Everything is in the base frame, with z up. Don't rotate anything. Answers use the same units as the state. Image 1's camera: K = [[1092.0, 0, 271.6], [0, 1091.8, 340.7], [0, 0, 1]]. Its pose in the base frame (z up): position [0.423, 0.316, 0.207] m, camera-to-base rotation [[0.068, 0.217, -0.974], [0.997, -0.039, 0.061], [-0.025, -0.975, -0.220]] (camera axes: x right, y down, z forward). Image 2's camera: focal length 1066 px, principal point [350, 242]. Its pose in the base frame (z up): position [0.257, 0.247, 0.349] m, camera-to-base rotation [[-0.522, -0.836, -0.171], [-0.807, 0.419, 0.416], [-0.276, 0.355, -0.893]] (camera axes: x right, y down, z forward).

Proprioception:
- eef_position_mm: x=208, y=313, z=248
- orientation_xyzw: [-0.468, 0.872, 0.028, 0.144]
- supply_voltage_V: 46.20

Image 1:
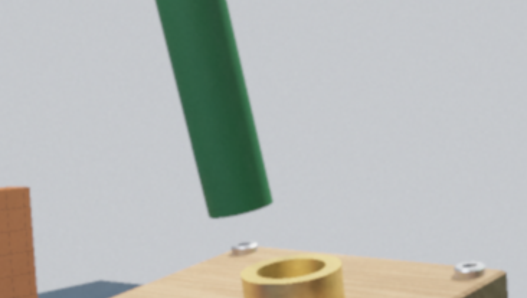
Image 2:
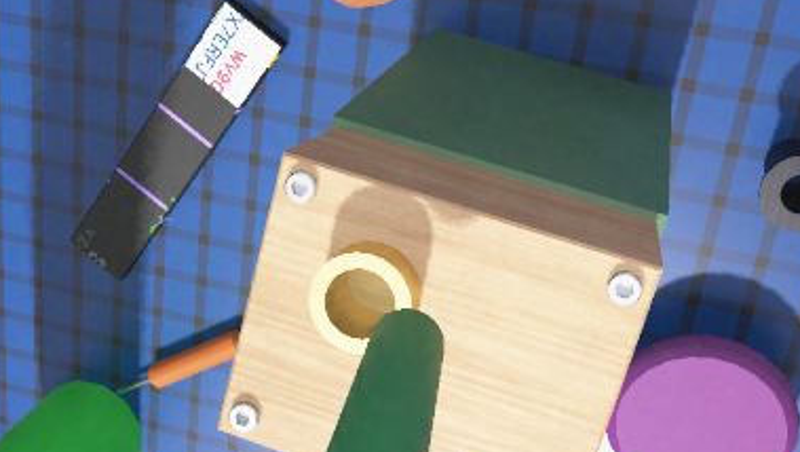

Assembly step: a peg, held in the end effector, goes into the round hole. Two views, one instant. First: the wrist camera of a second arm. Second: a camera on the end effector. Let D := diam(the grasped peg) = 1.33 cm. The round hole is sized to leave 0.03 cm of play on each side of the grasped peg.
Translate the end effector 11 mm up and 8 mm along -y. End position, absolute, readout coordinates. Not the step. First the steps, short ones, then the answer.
Now at x=208, y=313, z=248
Move by x=0, y=-8, z=11
x: 208 + 0 = 208
y: 313 - 8 = 305
z: 248 + 11 = 259
So: x=208, y=305, z=259

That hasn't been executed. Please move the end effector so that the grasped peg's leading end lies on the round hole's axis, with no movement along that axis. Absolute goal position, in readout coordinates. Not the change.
x=217, y=321, z=248
